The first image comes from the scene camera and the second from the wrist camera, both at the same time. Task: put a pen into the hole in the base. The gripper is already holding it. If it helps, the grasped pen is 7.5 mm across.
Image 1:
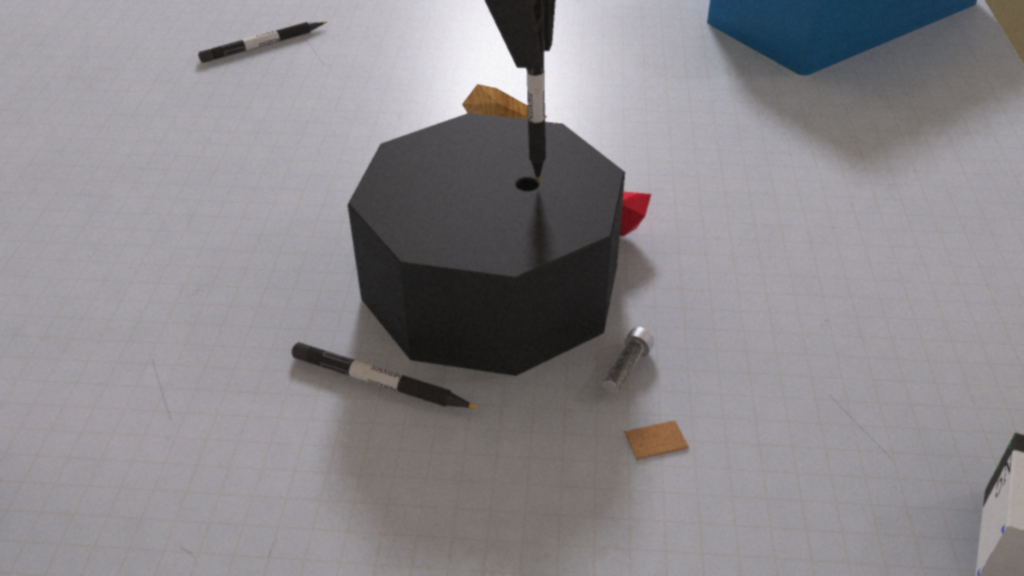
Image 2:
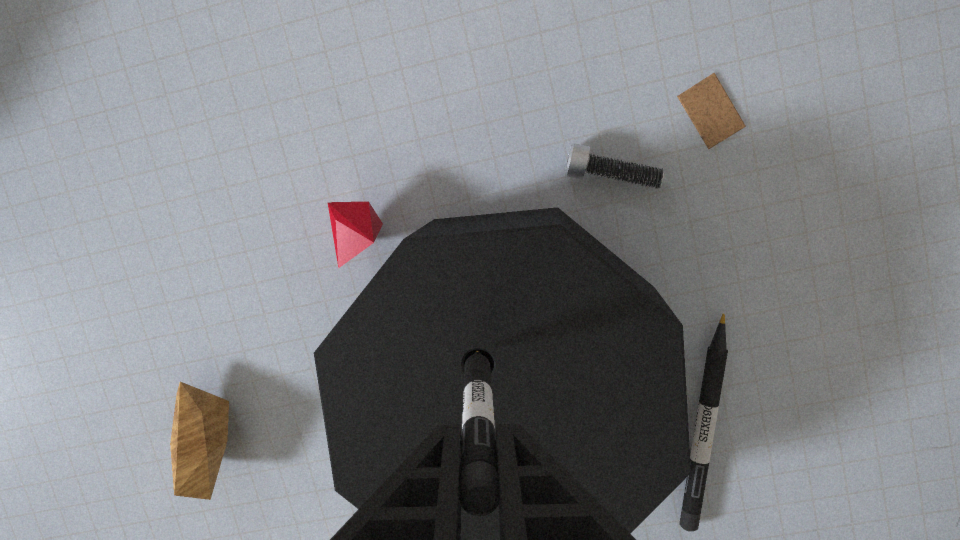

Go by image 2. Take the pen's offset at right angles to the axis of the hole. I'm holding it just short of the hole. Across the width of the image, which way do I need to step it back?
To the right.

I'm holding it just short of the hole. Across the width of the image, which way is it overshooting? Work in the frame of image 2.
To the left.

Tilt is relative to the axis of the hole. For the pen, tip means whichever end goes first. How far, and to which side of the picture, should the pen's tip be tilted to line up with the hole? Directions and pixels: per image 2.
6° to the right

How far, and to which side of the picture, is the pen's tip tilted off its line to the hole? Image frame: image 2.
6° to the left

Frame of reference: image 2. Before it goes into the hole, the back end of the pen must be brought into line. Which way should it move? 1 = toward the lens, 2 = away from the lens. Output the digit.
2

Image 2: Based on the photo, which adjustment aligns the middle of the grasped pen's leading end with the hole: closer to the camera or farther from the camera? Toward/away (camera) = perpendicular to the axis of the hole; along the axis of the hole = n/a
Farther

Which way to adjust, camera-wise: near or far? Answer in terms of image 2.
Far.

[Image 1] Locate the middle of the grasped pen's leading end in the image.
(538, 181)

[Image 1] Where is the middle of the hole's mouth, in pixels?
(527, 184)

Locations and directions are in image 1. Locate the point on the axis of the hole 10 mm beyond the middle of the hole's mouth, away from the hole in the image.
(527, 165)

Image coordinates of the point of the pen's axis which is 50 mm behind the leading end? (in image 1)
(535, 91)

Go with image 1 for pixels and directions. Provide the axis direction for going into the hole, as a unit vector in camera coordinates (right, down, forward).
[0.00, 0.74, 0.67]

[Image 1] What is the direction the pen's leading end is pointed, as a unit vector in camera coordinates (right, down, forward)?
[0.04, 0.67, 0.74]

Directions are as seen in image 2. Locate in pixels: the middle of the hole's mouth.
(478, 364)

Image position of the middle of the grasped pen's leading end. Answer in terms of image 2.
(477, 352)

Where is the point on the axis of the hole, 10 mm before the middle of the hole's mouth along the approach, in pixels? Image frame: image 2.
(475, 375)

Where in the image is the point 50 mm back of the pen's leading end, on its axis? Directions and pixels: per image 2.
(478, 413)

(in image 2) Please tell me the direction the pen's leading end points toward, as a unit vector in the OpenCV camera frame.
[-0.01, -0.18, 0.98]

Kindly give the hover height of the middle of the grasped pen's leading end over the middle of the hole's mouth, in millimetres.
2.3 mm

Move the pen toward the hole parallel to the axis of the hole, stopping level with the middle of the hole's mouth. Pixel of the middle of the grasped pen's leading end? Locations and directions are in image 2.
(477, 349)

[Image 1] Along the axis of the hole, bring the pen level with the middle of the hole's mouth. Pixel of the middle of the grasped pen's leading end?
(538, 185)
